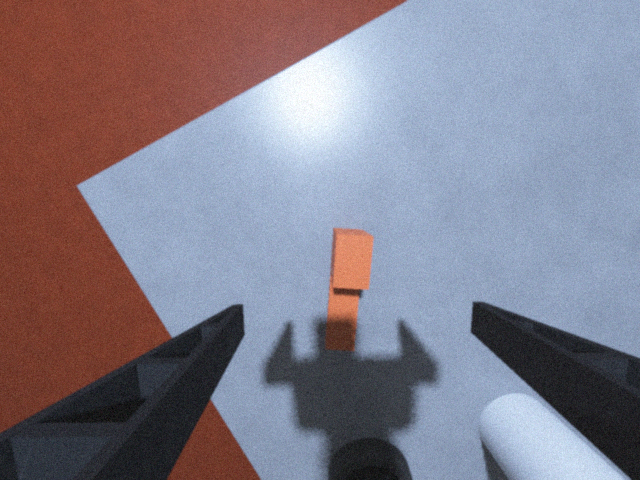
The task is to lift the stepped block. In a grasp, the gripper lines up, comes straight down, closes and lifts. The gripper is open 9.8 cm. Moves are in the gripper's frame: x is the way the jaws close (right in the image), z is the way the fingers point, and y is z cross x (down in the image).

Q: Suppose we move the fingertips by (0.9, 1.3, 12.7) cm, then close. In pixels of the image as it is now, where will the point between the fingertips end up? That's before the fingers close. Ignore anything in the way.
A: (347, 270)

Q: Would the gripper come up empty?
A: No
